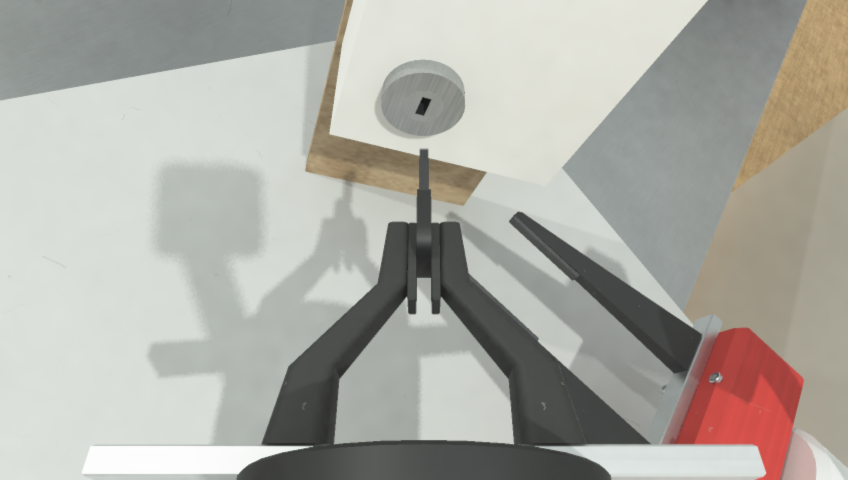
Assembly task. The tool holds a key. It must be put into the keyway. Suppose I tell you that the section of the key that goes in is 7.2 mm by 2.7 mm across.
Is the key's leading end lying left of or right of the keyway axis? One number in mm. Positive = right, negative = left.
0.4

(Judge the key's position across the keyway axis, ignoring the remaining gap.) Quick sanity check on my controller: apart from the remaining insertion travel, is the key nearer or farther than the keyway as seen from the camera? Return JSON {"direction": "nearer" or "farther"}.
{"direction": "nearer"}

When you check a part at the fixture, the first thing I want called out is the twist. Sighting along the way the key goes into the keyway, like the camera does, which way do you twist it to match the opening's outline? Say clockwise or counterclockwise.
clockwise

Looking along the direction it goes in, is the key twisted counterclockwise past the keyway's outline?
Yes.

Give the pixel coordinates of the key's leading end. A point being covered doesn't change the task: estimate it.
(424, 150)

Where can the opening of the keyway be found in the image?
(423, 106)

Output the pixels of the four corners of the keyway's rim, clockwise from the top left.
(422, 96), (431, 99), (423, 115), (414, 113)

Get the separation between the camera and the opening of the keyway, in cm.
17.6 cm

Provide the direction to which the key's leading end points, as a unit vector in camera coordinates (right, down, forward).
[0.00, -0.83, 0.56]

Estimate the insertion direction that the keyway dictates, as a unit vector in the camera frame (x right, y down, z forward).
[0.01, -0.84, 0.54]

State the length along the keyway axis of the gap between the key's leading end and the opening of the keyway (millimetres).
19.9 mm

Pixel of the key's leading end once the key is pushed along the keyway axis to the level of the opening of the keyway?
(424, 104)

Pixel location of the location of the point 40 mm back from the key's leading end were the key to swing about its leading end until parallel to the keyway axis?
(422, 266)
